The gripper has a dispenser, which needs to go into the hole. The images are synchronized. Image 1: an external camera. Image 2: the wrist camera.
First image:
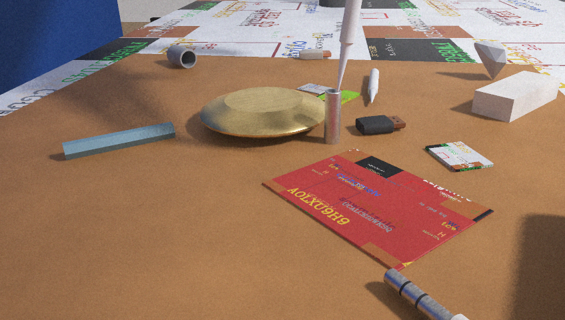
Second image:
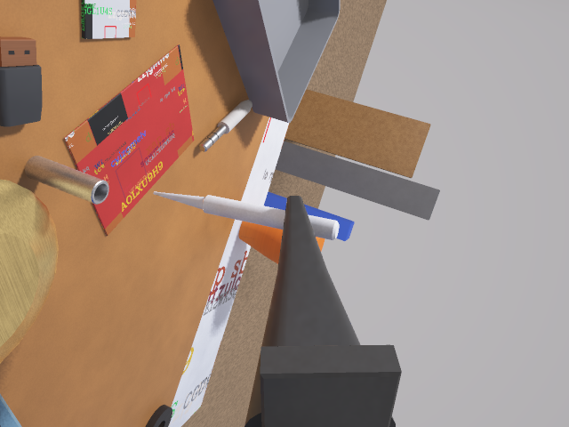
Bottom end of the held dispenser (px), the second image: (154, 192)
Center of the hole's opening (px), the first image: (333, 90)
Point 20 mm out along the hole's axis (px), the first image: (334, 57)
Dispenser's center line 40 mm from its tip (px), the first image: (351, 15)
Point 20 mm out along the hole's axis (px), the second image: (143, 209)
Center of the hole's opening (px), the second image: (100, 192)
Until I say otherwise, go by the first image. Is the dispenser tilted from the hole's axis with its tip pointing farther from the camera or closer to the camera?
Closer
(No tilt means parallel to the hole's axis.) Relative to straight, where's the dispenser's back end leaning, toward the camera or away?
It's leaning away from the camera.
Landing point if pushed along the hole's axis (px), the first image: (337, 104)
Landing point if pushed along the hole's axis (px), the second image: (139, 187)
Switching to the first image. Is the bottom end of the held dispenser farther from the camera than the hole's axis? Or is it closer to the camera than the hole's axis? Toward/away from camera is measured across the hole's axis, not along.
Closer
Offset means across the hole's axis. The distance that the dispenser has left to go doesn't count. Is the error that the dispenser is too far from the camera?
No
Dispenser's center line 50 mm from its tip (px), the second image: (256, 214)
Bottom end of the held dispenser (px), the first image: (337, 91)
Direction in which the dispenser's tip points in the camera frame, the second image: [-0.94, -0.19, 0.29]
